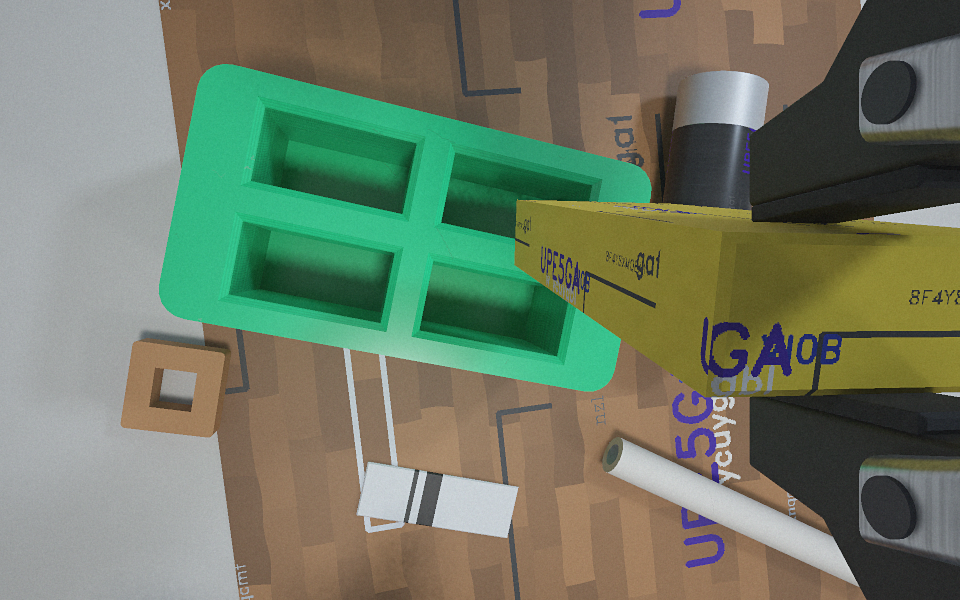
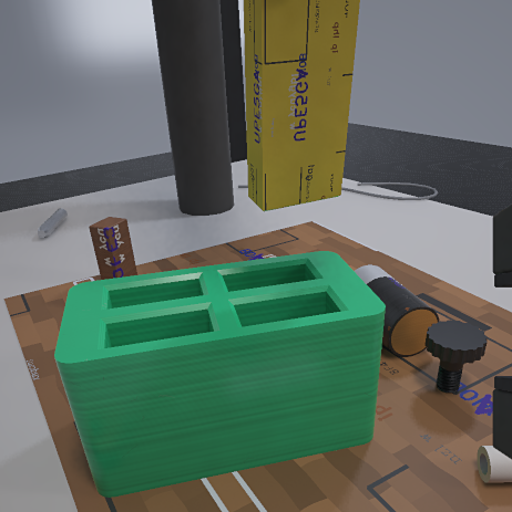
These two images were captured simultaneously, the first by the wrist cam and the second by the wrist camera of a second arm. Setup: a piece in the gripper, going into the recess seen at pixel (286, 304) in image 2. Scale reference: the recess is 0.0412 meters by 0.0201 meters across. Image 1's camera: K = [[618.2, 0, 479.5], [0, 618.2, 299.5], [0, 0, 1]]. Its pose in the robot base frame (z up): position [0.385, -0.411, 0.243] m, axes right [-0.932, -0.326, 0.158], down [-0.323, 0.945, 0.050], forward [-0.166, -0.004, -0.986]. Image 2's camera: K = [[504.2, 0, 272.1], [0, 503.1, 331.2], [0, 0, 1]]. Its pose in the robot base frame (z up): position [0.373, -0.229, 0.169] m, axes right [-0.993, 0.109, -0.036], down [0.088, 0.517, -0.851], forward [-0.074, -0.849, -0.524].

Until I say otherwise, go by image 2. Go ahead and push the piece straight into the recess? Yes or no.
No. Swing the piece's rear end 3° left and 8° to the far side, pivoting on its leading end. Twist it 11° clockwise, as seen from its rear end. Move the piece 4 mm left and 24 mm to the near side. Then push it straight in.
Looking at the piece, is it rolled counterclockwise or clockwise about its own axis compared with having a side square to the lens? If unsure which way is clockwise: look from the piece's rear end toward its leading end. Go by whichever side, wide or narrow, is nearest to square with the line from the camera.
Counterclockwise
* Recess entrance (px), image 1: x=497, y=310
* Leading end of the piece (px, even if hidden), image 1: x=591, y=233
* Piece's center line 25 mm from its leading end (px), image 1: x=632, y=244
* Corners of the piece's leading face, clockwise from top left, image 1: x=519, y=203, x=664, y=207, x=659, y=262, x=517, y=260
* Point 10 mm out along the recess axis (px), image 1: x=504, y=312
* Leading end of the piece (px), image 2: x=294, y=197
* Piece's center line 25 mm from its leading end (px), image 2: x=297, y=136
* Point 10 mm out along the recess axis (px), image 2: x=286, y=282
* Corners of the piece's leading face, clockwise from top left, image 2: x=251, y=199, x=322, y=185, x=337, y=196, x=263, y=211
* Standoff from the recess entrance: 37 mm
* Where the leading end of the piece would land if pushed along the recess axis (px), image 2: x=295, y=278
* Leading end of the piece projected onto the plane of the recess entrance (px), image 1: x=548, y=240
